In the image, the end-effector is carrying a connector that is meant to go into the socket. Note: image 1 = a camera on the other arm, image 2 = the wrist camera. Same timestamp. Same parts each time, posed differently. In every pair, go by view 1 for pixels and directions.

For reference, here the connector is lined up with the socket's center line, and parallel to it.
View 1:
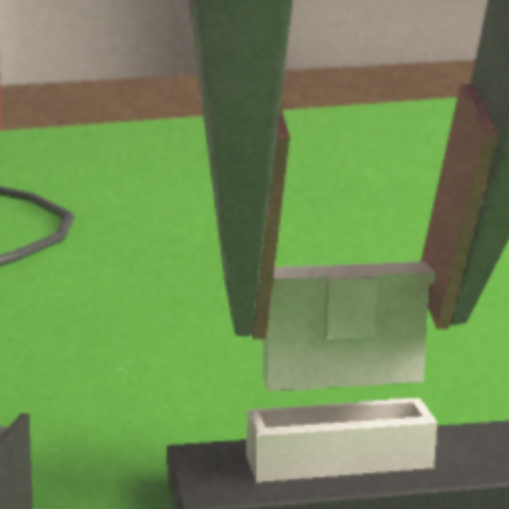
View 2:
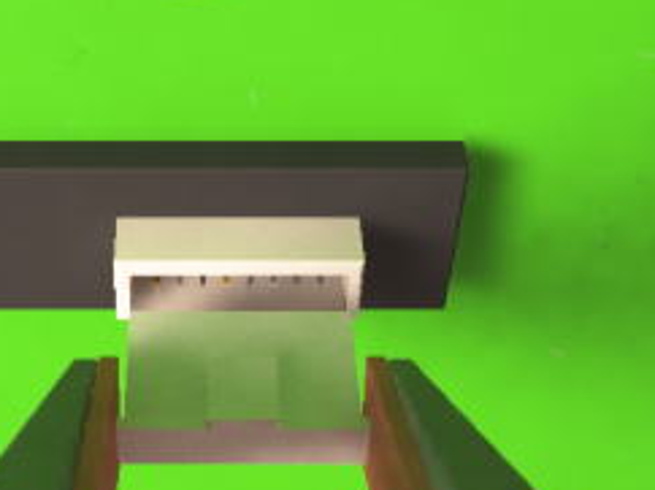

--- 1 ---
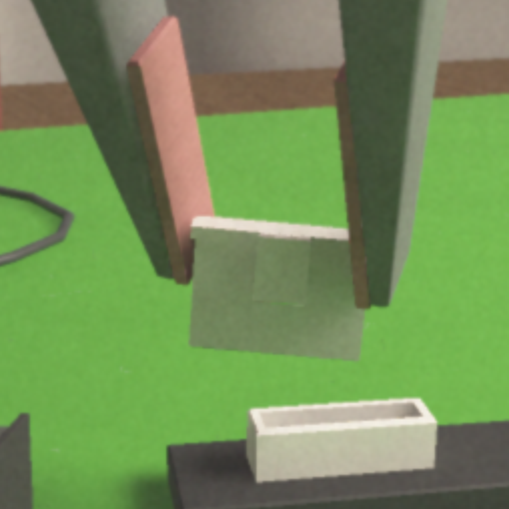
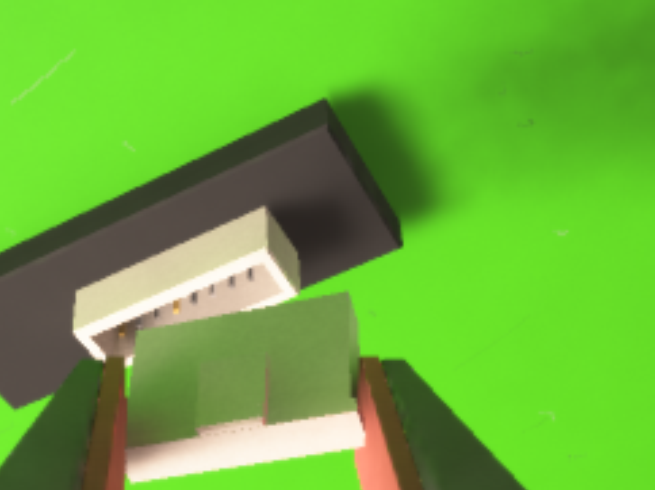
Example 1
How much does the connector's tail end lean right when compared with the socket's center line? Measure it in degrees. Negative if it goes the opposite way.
+4

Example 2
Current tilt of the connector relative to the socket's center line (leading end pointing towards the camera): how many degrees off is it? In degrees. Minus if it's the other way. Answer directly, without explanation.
0

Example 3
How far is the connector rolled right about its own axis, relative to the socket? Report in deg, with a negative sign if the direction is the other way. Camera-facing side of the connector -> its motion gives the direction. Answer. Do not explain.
-12

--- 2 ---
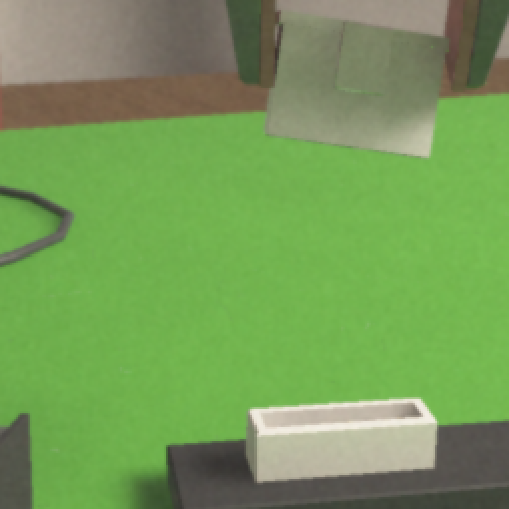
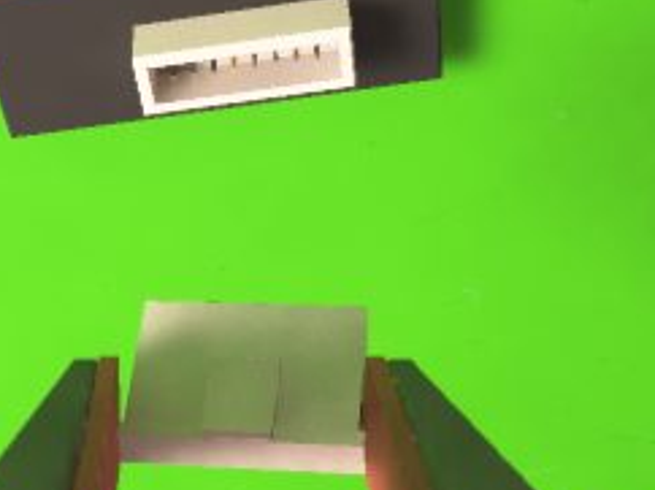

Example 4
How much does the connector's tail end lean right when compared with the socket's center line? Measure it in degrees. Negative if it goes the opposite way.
+6

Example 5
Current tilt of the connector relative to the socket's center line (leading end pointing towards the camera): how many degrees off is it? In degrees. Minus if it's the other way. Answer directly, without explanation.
+11

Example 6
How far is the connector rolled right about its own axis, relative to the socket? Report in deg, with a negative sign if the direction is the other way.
-3

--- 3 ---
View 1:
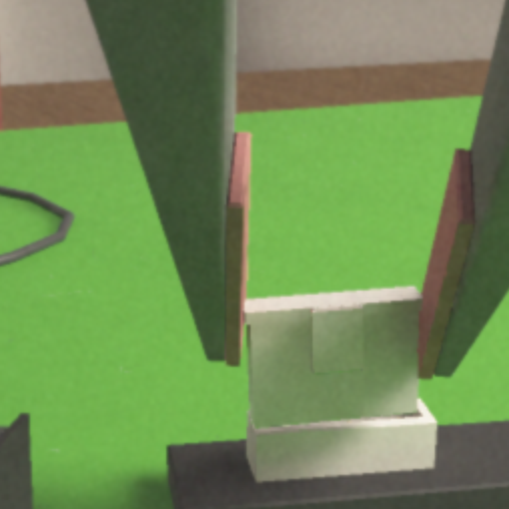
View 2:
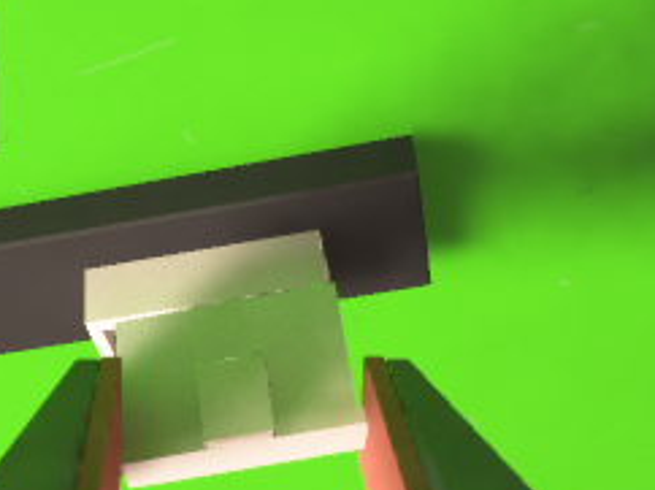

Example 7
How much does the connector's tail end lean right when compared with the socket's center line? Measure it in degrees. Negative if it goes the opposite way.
-3

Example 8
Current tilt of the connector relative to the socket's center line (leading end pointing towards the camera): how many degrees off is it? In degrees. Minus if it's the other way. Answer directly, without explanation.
0

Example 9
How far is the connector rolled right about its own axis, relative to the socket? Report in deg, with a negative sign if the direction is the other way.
-2

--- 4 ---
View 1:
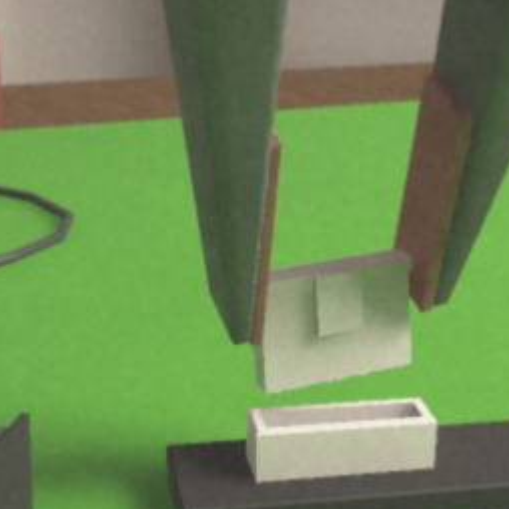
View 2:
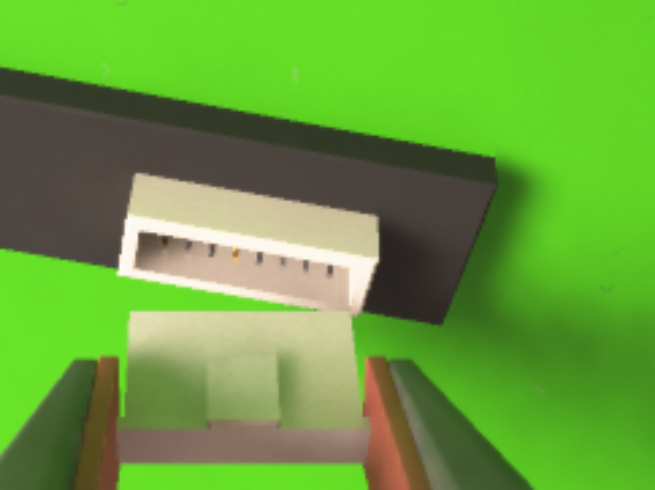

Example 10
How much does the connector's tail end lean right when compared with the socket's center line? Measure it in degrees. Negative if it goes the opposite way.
-5

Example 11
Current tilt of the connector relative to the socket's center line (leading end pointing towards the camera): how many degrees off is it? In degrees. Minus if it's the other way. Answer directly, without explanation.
-1

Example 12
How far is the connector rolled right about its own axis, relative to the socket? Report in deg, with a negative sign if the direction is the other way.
+9

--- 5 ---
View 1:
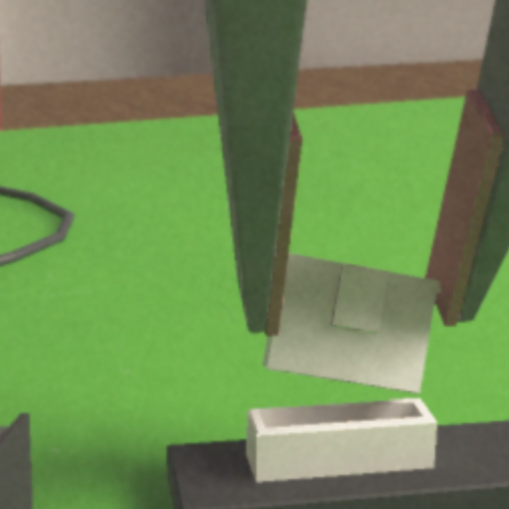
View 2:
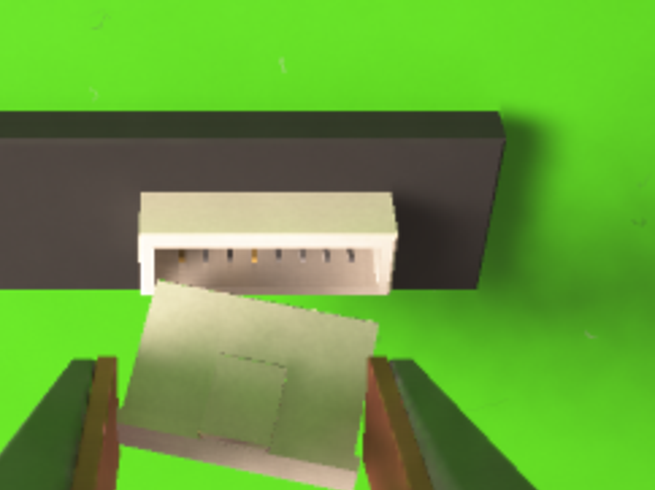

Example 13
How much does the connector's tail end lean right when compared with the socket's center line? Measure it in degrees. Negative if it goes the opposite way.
+8

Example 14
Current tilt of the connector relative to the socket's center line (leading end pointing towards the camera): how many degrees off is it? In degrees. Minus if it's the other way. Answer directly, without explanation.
+20

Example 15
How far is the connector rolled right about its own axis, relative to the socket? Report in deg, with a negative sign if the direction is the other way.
-3
